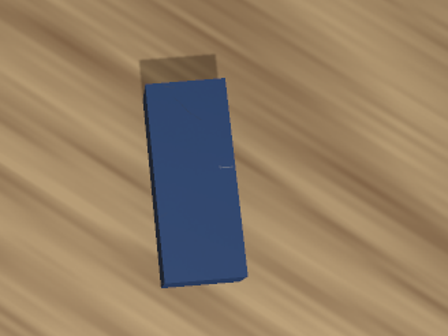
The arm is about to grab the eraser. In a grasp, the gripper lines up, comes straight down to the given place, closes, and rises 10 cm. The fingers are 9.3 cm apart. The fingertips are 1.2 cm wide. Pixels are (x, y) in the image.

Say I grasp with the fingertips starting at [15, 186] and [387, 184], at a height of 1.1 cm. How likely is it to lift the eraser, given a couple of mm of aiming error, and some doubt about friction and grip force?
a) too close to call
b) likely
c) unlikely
a
